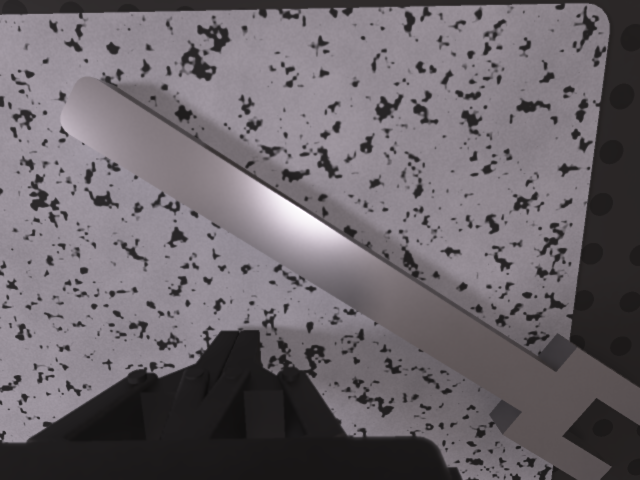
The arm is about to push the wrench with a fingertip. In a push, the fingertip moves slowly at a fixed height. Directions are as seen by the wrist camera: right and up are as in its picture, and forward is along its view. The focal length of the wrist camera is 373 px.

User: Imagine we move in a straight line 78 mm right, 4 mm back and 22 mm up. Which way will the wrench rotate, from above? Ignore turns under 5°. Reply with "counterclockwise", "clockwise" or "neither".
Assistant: neither

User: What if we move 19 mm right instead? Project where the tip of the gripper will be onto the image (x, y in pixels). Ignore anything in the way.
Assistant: [293, 352]

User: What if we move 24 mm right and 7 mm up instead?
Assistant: [309, 331]
